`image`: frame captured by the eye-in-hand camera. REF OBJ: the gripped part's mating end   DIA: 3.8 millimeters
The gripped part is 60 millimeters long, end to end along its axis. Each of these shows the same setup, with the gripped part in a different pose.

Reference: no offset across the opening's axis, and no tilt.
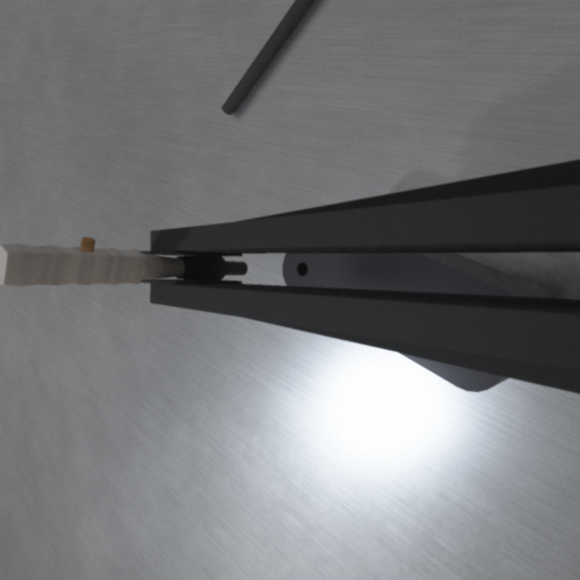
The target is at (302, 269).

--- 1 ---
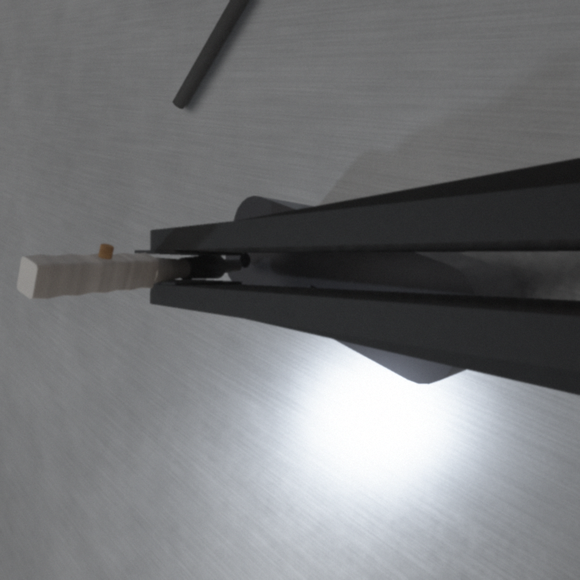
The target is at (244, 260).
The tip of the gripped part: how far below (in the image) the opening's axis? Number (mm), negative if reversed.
1.5
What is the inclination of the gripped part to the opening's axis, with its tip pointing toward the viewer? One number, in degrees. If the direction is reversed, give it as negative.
-10
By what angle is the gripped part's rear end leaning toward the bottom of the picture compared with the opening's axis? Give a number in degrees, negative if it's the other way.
3
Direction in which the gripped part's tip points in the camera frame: [0.51, -0.08, 0.85]
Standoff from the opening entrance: 4.3 mm

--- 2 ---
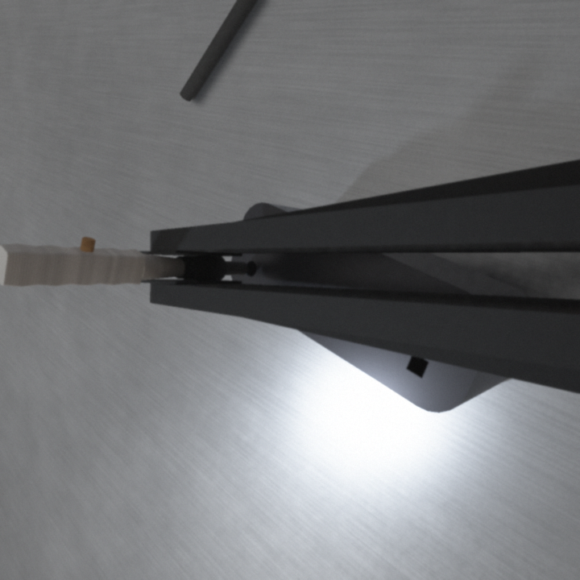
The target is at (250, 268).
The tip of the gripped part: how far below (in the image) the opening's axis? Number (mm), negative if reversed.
0.0
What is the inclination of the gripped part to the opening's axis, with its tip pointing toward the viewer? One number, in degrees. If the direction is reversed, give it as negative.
0
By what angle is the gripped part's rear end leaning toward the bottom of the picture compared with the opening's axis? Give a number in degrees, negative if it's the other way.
0
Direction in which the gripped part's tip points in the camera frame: [0.65, -0.03, 0.76]
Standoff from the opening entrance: 2.9 mm

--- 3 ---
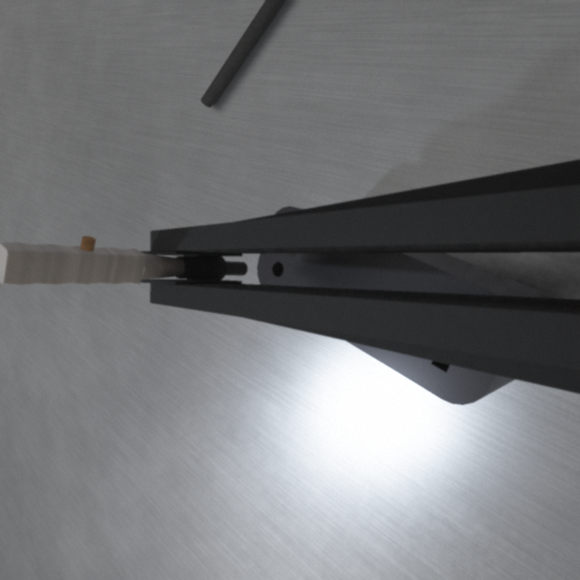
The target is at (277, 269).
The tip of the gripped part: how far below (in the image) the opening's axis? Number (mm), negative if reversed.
0.0
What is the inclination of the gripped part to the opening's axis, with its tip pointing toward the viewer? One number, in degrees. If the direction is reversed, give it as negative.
0
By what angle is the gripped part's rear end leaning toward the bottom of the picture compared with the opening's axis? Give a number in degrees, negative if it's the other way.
0
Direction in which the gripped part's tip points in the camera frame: [0.65, -0.02, 0.76]
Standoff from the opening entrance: 12.6 mm

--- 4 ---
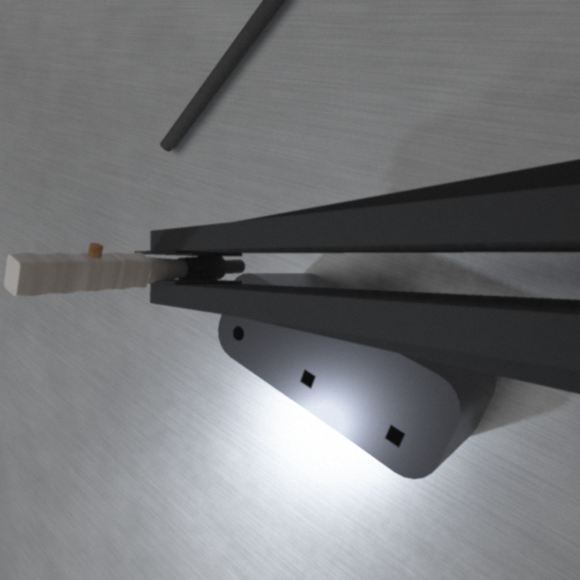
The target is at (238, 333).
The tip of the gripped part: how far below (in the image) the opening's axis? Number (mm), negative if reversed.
-19.2
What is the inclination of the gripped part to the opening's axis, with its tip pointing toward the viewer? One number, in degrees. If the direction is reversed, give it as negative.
0
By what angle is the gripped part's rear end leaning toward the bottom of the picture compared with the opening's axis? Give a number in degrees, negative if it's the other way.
2
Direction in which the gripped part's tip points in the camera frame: [0.59, -0.07, 0.80]
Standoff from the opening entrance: 6.7 mm

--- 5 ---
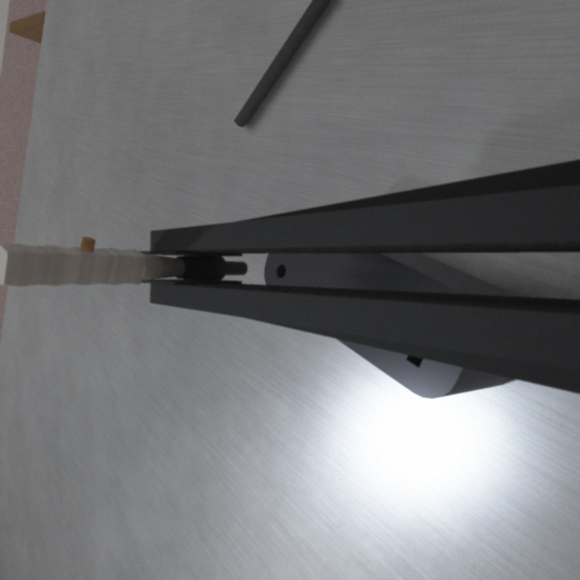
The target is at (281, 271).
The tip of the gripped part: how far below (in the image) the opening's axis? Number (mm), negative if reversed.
0.3
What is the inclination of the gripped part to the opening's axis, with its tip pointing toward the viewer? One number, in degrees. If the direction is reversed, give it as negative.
-7
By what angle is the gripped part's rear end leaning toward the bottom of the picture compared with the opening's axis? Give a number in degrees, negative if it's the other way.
3
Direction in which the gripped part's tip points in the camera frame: [0.65, -0.03, 0.76]
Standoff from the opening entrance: 21.0 mm

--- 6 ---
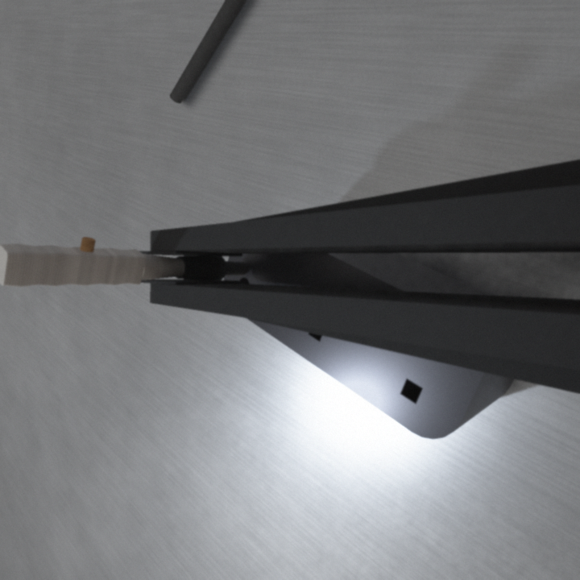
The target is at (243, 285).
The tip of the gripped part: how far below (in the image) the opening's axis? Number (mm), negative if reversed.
-4.6
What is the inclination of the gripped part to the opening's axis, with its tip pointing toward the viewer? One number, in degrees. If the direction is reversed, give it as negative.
0
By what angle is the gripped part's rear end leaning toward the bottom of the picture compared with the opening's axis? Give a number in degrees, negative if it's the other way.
-2
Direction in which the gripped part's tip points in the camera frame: [0.65, -0.03, 0.76]
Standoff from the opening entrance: 0.2 mm

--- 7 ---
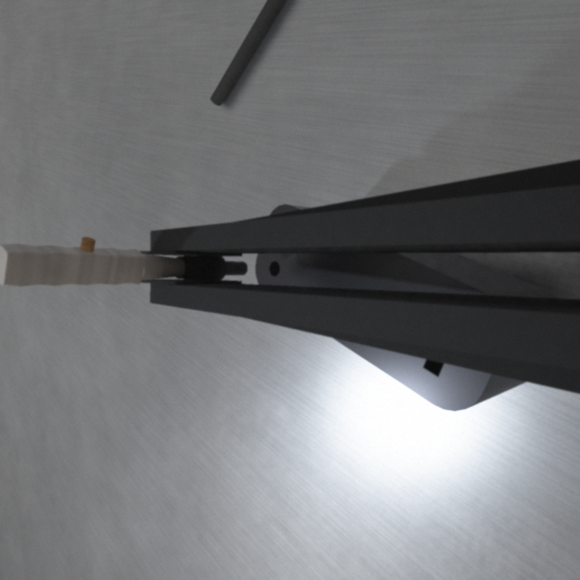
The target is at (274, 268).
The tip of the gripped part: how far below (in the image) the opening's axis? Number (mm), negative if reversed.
0.0
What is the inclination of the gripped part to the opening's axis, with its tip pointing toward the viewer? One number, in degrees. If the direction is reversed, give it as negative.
-5
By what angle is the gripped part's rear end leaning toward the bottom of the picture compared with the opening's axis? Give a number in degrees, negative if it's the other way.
0
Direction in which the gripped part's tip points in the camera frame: [0.65, -0.03, 0.76]
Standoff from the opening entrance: 10.2 mm
